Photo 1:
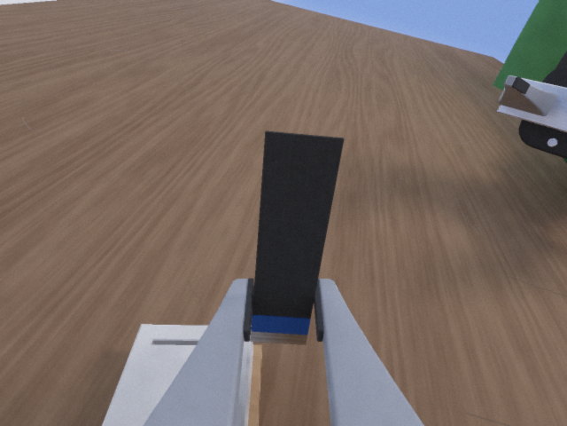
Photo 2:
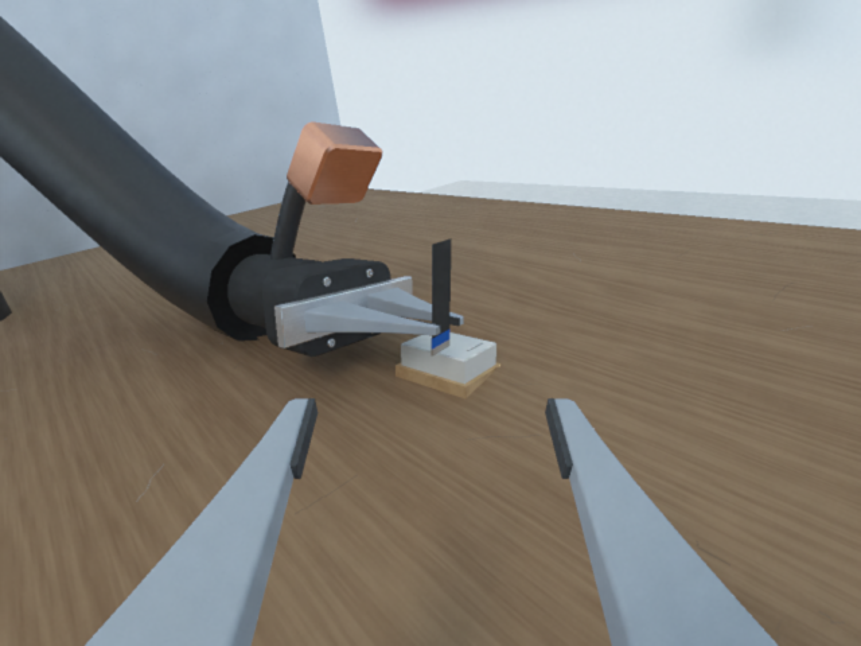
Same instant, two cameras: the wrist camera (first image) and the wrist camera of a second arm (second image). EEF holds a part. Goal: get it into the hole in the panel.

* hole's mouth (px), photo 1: x=179, y=342
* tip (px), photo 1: x=278, y=341
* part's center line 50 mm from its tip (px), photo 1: x=299, y=175
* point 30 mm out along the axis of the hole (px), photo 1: x=161, y=265
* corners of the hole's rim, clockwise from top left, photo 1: x=152, y=339, x=206, y=340, x=206, y=344, x=151, y=344
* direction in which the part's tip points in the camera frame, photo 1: [-0.09, 0.85, 0.51]
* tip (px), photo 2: x=440, y=350
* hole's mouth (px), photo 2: x=475, y=346
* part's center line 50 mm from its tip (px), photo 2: x=441, y=258
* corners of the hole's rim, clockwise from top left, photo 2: x=466, y=350, x=481, y=342, x=483, y=343, x=468, y=351
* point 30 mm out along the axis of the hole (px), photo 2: x=475, y=296
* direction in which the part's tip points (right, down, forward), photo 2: [0.00, 0.93, 0.38]
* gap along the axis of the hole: 5.7 mm
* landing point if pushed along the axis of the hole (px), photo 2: x=440, y=360
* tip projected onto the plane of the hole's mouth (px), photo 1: x=277, y=354
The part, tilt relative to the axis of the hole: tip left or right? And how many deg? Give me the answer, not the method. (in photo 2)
left, 1°
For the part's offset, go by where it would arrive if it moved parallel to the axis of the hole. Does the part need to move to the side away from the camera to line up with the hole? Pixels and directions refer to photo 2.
Yes
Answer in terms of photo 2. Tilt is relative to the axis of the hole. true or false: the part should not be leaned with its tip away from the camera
true
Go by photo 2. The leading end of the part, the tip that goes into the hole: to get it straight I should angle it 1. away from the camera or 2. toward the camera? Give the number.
2
